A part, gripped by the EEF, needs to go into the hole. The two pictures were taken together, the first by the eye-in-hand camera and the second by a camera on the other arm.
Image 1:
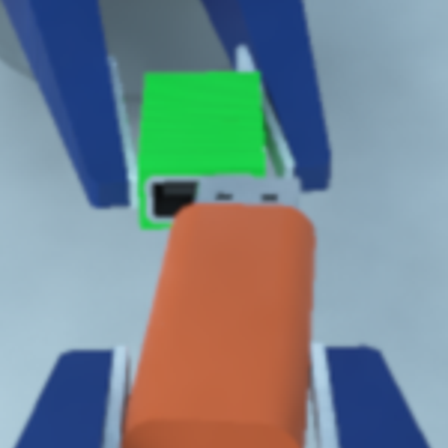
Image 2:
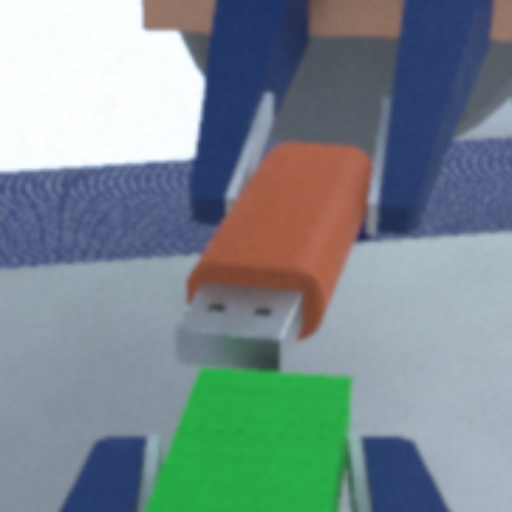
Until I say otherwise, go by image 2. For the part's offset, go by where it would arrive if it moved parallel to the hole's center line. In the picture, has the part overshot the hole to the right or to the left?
It has overshot to the left.
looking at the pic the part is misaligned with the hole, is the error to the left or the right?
to the left
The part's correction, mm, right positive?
6.6 mm
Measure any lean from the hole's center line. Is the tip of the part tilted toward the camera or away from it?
away
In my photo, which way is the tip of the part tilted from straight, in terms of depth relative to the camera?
Away from the camera
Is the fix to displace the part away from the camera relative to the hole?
Yes
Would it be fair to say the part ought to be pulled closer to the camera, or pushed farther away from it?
pushed
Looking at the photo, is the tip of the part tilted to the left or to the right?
To the left.
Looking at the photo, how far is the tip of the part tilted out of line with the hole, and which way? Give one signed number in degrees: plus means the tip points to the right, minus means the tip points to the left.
-4°
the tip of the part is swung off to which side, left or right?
left
